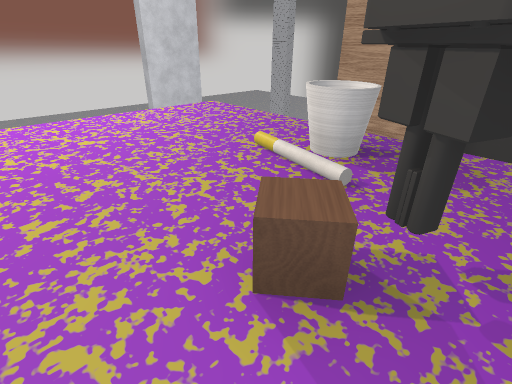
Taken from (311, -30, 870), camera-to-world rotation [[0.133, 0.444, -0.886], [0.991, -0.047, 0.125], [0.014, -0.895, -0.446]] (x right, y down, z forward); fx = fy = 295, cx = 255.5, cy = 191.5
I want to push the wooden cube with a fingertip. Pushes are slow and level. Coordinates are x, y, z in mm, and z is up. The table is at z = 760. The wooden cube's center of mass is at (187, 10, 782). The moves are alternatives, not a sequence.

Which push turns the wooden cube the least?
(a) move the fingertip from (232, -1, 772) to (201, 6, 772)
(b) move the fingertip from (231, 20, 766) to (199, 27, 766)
(a)

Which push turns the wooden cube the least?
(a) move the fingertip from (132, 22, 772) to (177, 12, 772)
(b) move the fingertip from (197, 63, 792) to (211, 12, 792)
(a)

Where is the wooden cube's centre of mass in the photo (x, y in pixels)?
(299, 233)

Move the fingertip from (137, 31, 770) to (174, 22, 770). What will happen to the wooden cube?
It slides, and turns clockwise by about 20° (seen from above).
